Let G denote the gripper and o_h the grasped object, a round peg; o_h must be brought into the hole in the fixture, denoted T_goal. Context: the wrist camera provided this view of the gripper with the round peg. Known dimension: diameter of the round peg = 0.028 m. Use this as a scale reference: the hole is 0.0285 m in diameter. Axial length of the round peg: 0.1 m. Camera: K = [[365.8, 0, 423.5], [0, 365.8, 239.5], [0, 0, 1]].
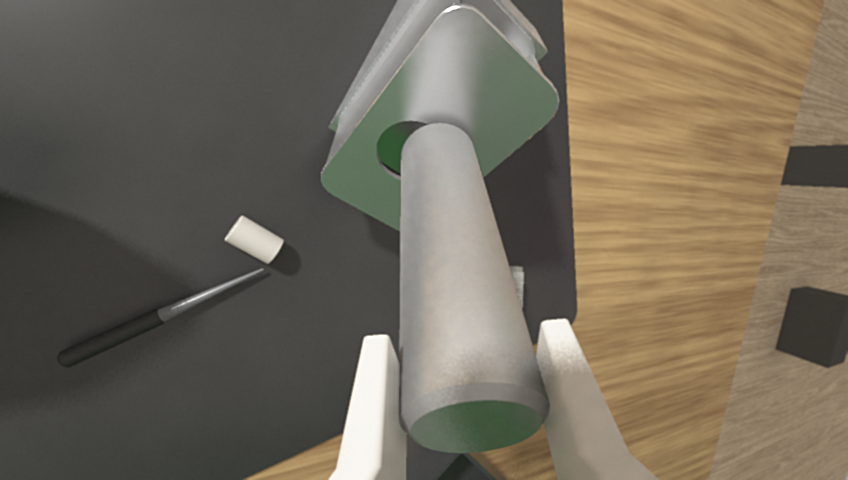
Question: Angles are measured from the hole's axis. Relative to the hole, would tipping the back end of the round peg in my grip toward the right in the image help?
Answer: No
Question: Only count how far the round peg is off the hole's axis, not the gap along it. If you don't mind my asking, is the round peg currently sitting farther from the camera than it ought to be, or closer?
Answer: closer
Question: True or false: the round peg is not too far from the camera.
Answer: True
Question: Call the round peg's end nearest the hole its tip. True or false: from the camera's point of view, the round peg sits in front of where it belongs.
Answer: True
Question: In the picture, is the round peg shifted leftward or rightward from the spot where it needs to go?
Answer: It's shifted rightward.
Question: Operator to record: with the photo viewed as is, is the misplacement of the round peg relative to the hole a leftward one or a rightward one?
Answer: Rightward
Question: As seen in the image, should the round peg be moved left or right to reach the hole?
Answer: Left
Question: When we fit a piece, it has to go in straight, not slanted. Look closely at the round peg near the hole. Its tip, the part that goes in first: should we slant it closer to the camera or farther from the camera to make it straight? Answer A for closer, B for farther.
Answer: A
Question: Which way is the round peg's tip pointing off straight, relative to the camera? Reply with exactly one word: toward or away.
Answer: away
